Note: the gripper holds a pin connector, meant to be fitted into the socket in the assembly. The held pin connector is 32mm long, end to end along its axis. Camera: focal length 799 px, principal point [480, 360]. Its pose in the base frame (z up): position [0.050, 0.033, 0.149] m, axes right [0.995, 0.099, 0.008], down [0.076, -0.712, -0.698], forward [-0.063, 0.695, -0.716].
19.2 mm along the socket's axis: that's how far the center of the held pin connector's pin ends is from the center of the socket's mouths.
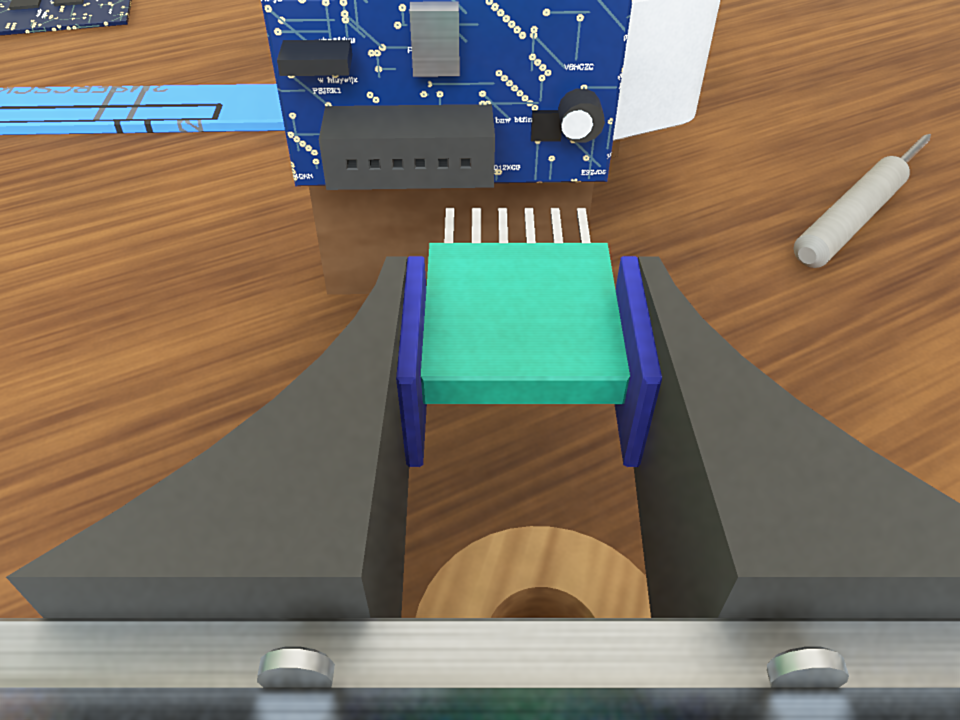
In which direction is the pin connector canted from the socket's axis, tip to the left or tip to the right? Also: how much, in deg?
Right, 2.1°

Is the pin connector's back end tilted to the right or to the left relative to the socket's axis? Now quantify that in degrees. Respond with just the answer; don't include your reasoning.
Left, 2.1°

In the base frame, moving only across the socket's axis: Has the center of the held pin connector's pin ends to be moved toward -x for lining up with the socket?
Yes

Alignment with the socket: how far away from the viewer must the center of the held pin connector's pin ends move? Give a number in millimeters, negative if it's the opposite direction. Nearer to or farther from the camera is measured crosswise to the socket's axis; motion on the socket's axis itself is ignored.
+4.2

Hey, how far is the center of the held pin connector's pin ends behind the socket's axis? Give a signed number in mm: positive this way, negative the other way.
-4.2

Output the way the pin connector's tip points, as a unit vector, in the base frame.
[-0.10, 0.99, 0.03]

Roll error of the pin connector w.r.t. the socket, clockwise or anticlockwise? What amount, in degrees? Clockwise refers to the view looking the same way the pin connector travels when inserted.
Anticlockwise, 0.5°

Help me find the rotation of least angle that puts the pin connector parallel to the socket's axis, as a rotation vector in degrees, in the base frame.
[-2, 0, 2]

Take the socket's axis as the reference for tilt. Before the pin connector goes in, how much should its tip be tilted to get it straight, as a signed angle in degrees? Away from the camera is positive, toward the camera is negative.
+1.6°

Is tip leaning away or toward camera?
toward
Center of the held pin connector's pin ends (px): [515, 211]
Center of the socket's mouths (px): [408, 164]
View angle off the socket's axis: 32.0°
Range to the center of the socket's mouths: 12.7 cm
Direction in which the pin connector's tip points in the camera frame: [0.00, -0.74, 0.68]
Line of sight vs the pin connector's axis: 37.0°
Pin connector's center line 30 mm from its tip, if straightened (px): [534, 375]
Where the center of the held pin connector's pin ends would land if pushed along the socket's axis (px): [506, 136]
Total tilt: 2.7°
